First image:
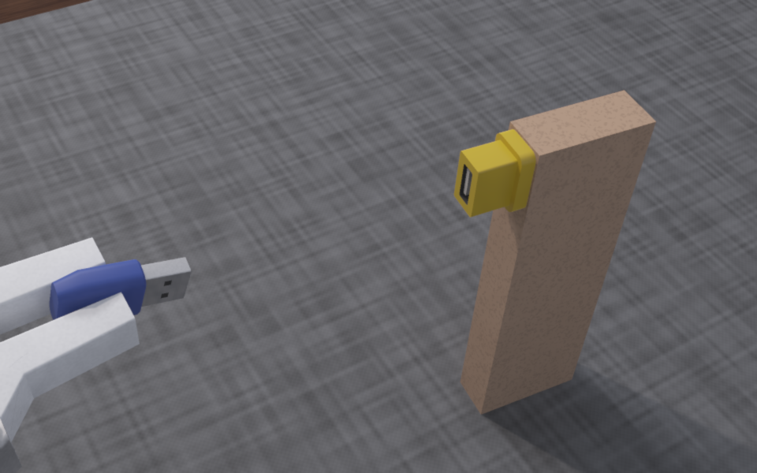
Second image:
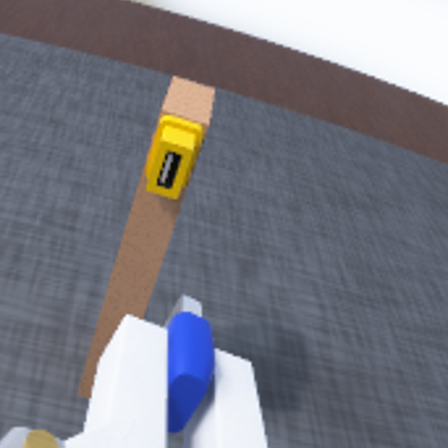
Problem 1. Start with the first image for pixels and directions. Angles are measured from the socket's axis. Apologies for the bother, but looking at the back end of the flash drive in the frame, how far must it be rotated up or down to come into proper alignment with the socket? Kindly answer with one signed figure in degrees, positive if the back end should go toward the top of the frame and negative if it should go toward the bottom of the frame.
-5°
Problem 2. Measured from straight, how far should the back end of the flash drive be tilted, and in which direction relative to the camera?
10°, away from the camera
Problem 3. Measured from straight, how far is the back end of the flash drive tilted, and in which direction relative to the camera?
10°, toward the camera
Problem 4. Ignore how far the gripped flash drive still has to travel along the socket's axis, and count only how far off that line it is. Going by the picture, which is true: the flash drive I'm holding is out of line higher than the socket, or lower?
lower
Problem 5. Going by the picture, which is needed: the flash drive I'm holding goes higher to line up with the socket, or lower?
higher
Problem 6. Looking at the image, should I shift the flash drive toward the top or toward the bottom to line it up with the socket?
Shift it toward the top of the image.
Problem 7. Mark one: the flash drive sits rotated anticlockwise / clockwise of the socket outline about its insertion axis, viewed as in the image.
clockwise
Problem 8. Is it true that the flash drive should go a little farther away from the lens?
Yes
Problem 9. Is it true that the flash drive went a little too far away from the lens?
No
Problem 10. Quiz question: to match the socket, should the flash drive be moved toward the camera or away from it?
Away from it
